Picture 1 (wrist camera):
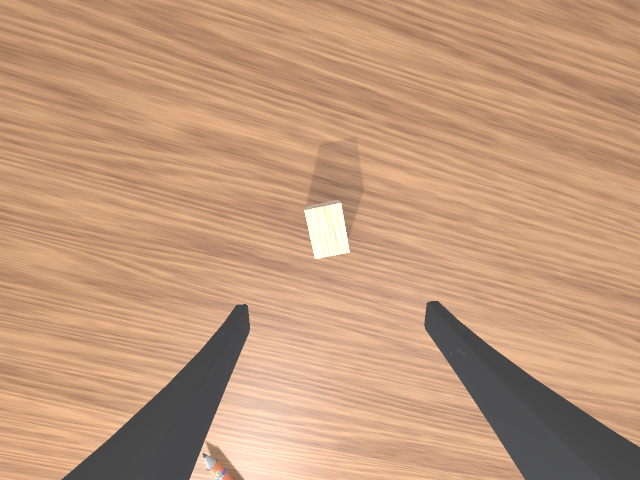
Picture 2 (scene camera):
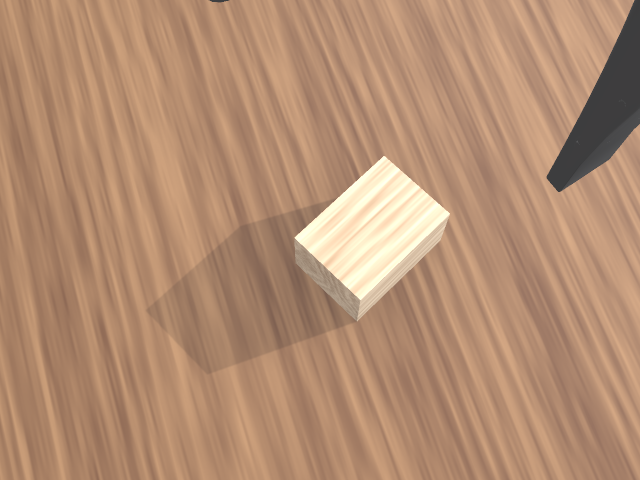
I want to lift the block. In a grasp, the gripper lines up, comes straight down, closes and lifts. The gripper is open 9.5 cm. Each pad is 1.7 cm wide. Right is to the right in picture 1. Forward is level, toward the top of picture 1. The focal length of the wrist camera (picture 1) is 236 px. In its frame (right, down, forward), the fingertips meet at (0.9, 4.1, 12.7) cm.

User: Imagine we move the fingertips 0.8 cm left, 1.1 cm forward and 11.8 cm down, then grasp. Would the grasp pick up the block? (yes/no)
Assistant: yes
